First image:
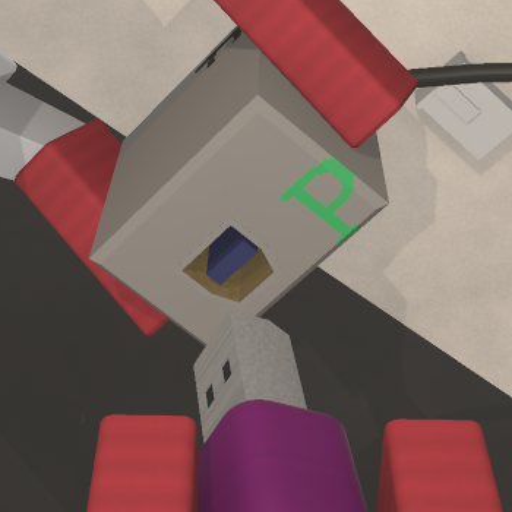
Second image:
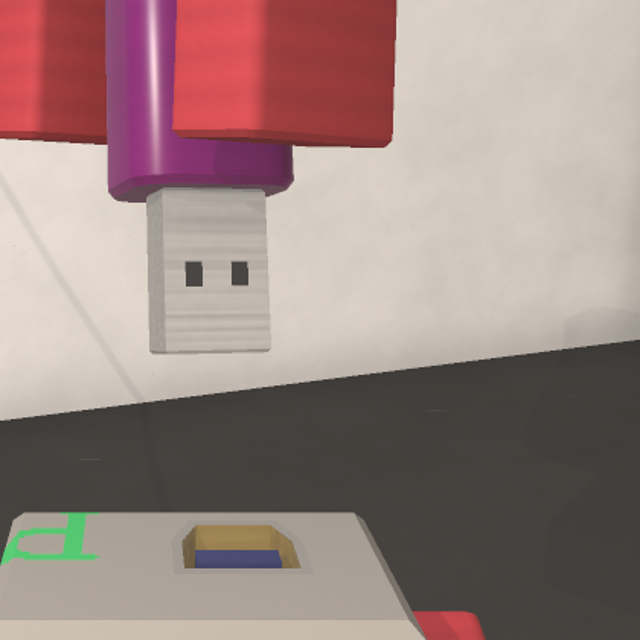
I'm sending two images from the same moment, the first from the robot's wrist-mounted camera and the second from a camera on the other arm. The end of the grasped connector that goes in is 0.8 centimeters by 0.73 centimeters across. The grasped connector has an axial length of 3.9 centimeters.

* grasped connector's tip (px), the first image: (243,344)
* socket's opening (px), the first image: (231,267)
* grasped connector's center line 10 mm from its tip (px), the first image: (260,430)
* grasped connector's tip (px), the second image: (203,353)
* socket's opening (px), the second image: (237,546)
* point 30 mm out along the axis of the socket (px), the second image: (240,150)
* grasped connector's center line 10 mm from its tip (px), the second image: (199,220)
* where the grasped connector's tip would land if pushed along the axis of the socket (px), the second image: (202,545)
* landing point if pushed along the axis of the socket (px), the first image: (248,254)

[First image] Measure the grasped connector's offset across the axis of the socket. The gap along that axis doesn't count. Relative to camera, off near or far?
Near

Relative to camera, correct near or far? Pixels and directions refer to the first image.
Far

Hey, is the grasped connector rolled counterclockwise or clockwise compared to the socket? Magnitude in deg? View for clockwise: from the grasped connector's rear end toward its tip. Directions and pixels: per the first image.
15.1 degrees counterclockwise

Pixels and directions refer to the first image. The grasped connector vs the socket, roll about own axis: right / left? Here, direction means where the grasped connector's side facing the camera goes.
left

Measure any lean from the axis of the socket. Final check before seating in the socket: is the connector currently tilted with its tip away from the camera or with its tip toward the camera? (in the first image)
It is tilted with its tip 7.6° toward the camera.

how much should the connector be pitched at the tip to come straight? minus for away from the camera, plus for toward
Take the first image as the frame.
-7.6°

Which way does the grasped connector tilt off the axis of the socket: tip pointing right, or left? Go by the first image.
left

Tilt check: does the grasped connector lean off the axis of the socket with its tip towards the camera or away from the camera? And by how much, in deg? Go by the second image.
13.2 degrees towards

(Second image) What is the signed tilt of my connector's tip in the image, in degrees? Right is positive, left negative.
2.1°

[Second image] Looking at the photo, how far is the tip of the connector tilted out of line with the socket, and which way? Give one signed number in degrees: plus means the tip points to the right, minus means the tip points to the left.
2.1°
